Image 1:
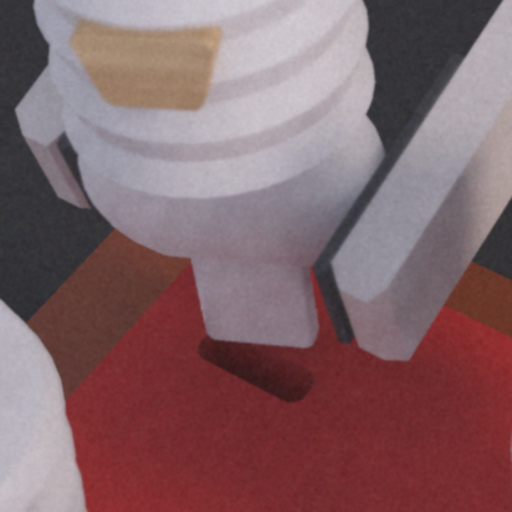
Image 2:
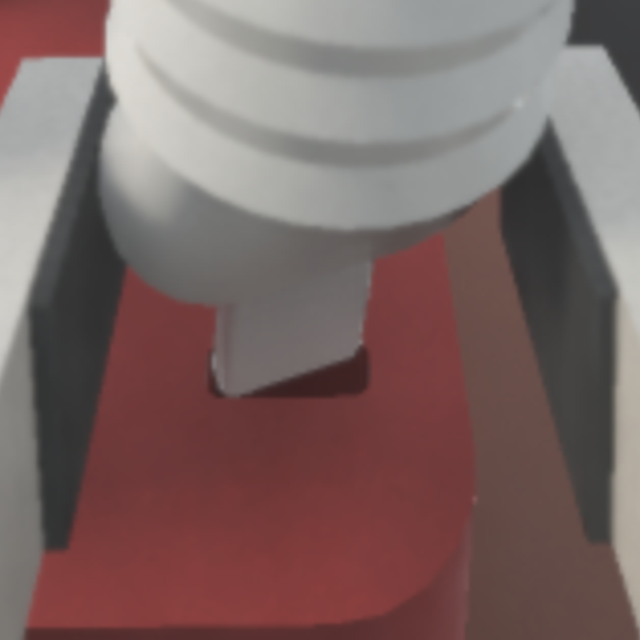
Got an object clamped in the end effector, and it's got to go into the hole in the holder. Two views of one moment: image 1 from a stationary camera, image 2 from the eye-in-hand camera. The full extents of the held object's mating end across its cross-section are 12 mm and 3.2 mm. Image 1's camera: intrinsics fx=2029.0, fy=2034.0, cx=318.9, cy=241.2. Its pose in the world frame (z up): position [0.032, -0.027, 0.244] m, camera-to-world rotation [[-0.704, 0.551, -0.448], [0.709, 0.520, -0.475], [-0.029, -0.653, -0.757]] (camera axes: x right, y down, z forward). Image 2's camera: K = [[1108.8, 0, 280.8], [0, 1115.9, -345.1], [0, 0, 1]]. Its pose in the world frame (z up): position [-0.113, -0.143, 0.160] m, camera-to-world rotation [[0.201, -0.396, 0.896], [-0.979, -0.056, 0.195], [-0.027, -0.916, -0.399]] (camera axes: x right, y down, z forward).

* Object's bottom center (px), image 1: [263, 333]
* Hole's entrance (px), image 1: [256, 364]
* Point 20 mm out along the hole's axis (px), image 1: [245, 243]
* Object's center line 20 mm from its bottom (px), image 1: [237, 197]
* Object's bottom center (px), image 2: [286, 358]
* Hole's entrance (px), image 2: [287, 367]
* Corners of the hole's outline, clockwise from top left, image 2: [206, 340], [368, 337], [372, 396], [202, 399]
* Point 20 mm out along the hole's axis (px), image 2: [281, 191]
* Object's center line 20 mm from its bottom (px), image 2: [309, 181]
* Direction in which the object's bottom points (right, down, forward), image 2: [-0.08, 0.90, 0.42]
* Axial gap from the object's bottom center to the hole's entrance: 3.6 mm
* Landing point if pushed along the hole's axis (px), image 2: [287, 388]
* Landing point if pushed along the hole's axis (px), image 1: [264, 353]
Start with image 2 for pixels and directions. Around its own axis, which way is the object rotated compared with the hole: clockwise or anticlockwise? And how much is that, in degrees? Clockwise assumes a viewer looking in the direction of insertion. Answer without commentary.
21 deg anticlockwise
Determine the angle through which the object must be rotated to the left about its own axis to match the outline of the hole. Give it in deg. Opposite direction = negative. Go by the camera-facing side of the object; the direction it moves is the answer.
21
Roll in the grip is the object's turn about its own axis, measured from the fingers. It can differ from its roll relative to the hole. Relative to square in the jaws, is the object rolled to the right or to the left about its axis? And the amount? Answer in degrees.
21 deg right
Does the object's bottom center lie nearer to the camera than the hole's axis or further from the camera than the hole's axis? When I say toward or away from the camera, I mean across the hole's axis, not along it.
Nearer
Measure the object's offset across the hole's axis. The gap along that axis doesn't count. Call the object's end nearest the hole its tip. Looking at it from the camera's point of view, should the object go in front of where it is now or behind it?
behind
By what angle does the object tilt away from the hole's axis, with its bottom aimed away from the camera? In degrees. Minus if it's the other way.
2
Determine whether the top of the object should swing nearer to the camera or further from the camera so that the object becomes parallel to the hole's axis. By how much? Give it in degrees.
2 deg further
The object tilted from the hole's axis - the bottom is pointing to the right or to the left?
Left
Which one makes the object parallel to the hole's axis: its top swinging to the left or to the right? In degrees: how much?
6 deg left
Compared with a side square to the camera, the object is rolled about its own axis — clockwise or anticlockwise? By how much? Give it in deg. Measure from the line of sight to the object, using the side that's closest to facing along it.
29 deg anticlockwise
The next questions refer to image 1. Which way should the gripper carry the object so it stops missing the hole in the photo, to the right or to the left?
It should carry it to the left.
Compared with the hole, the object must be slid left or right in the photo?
Left
